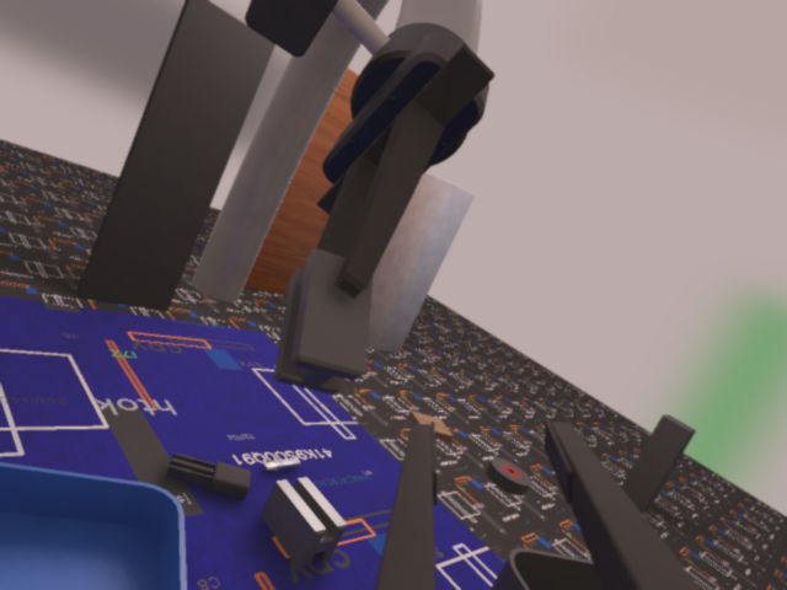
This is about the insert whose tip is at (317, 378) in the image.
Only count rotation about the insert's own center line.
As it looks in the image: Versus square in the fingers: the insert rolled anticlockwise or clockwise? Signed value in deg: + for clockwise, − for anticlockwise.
-8
